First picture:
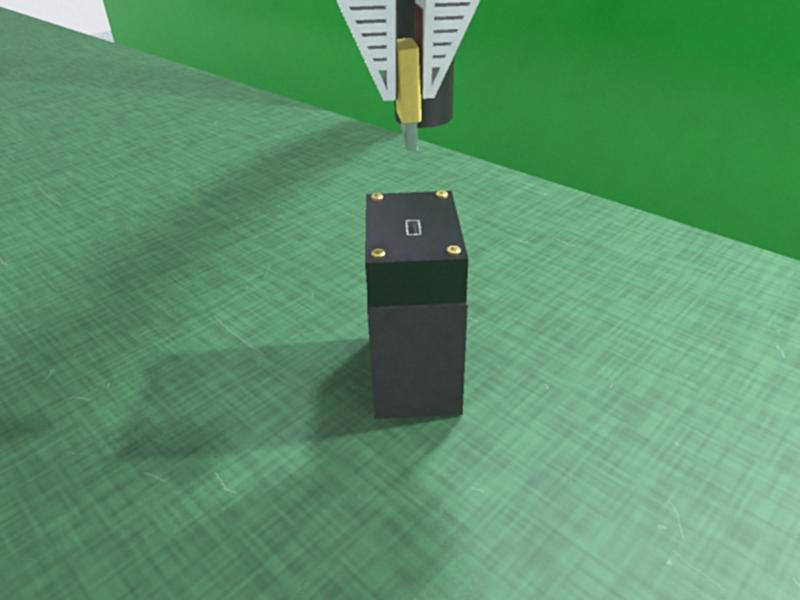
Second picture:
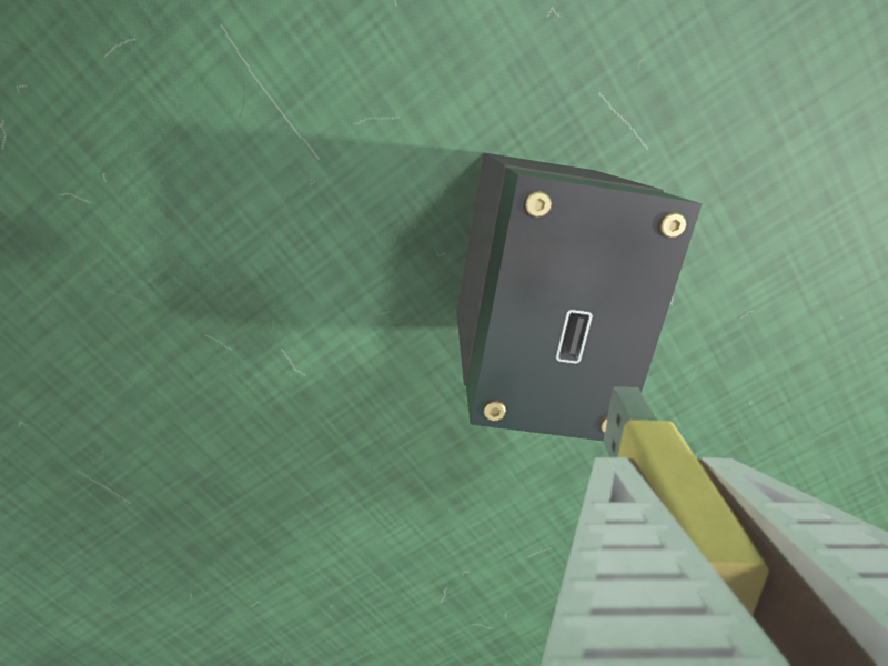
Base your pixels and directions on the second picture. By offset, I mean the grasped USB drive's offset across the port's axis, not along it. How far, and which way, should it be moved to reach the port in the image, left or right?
1 mm right
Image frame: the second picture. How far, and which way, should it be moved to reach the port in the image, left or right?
1 mm right
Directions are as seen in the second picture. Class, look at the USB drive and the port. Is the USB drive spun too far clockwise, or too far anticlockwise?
anticlockwise
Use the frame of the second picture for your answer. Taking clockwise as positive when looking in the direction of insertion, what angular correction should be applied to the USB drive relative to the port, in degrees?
7°
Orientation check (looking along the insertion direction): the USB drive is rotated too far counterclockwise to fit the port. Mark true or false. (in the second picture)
True
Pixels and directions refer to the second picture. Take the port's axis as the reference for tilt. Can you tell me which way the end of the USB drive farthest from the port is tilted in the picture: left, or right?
Left
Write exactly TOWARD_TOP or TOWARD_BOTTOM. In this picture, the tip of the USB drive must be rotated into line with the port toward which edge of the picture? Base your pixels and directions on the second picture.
TOWARD_BOTTOM
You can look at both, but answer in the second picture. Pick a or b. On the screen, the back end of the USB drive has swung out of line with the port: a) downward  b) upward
a
